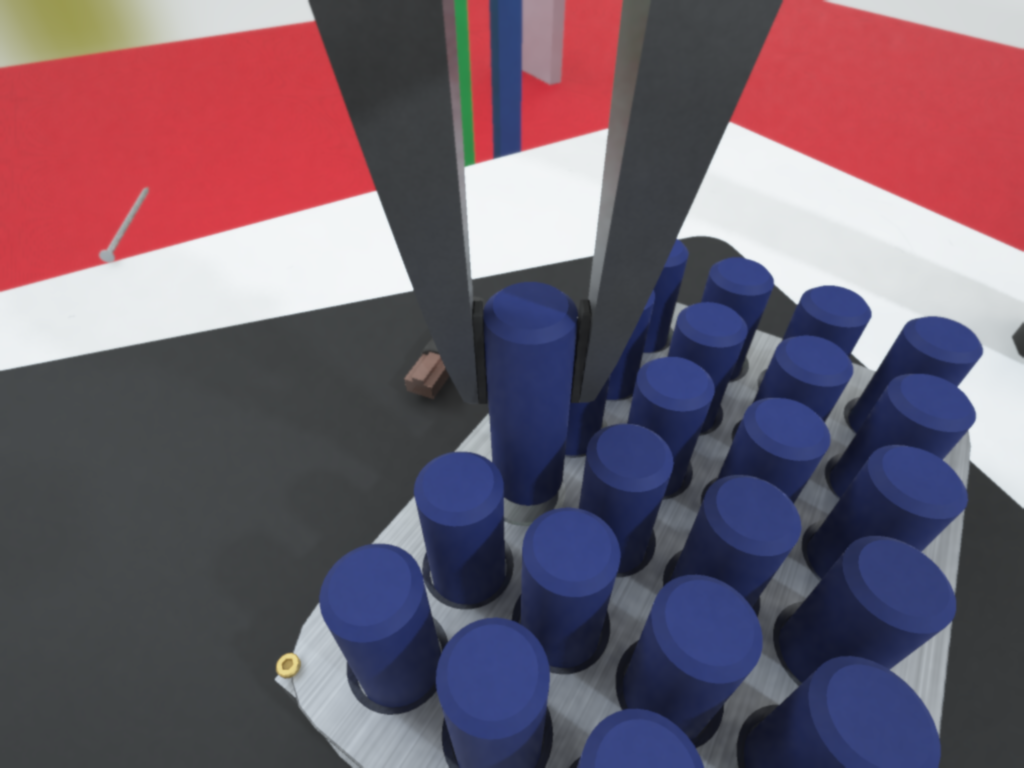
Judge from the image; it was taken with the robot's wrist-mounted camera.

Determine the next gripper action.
Shift the grasped peg 1.0 mm to the left and 0.9 mm away from the viewer. Then slide it straight in.
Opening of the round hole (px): (524, 489)
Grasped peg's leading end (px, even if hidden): (527, 479)
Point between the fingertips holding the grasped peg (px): (528, 397)
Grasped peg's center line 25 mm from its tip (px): (528, 420)
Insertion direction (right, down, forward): [0.01, 0.70, 0.71]
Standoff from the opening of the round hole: 6.1 mm
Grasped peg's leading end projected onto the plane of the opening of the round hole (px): (527, 492)
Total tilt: 1°
